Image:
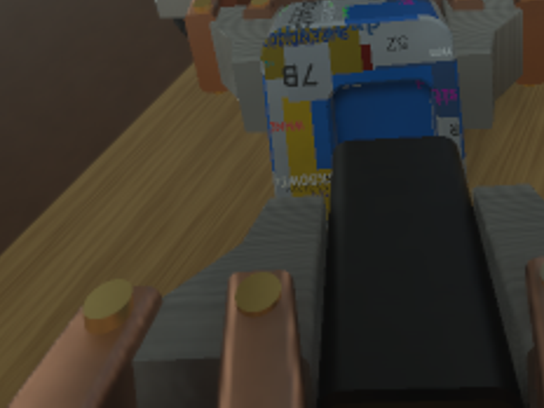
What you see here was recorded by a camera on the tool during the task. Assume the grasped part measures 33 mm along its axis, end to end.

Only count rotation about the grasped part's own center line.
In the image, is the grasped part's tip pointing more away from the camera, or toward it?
Away
